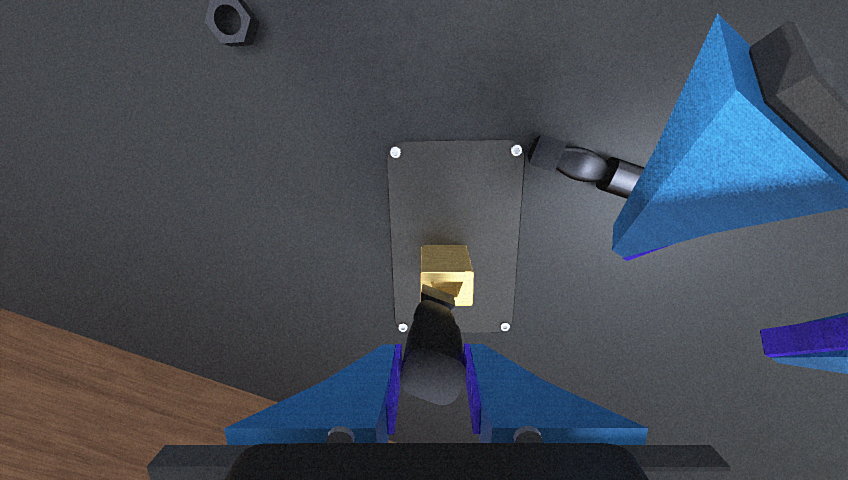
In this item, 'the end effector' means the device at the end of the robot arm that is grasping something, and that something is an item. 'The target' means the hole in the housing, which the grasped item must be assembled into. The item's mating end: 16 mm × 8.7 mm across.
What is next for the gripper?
Tilt the item's tail end 10 degrees away from the viewer, pivoting on its tip. Twist it 21 degrees anticlockwise, as seen from its tail end. Move the item 6.0 mm to the right and 1.4 mm away from the viewer. Then slide it straight in.
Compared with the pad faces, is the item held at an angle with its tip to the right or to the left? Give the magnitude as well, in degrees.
Right, 1 degree
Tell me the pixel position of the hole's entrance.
(446, 289)
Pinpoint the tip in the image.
(435, 297)
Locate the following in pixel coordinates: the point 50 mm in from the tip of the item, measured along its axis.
(433, 344)
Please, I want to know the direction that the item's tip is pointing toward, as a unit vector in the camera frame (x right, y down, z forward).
[0.04, -0.17, 0.98]
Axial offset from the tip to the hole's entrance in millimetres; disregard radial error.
9.7 mm
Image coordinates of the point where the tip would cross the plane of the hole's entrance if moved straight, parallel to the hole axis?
(434, 287)
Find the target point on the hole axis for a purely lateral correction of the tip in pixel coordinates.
(447, 299)
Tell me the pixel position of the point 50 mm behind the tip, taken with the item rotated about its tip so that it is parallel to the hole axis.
(436, 366)
